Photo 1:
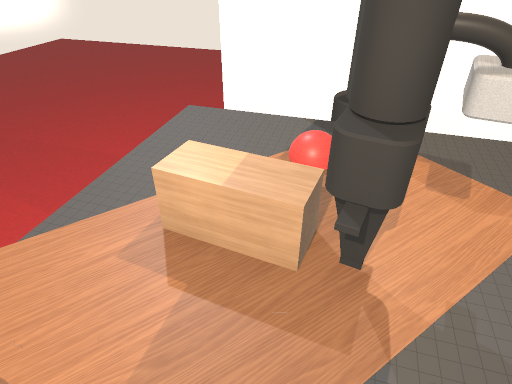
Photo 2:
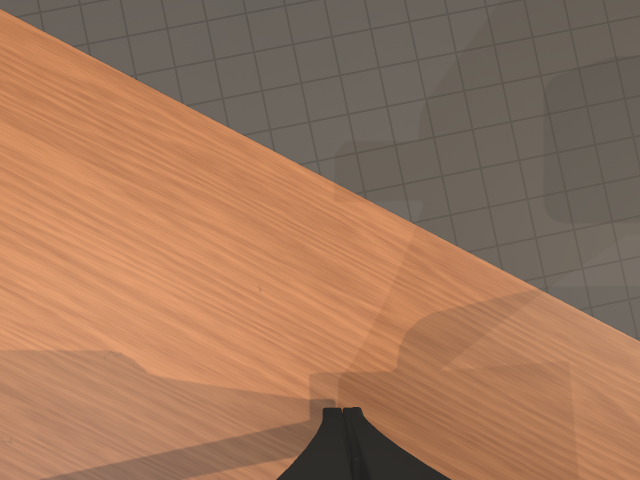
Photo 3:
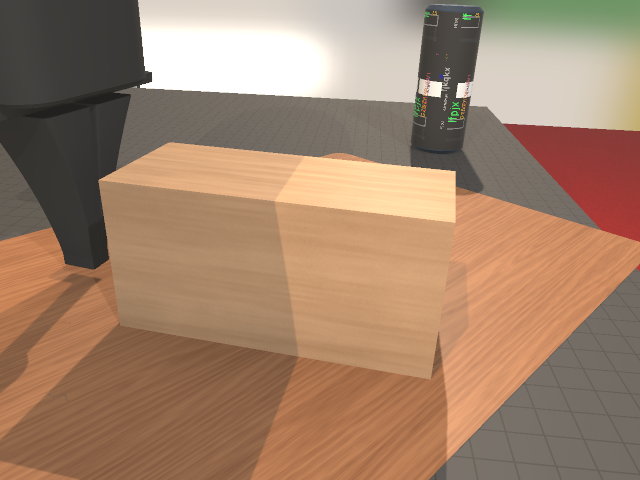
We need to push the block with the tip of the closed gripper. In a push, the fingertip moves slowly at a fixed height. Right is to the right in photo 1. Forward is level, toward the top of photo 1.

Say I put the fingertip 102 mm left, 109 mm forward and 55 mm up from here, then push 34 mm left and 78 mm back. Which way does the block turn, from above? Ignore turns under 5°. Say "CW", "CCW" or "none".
CCW
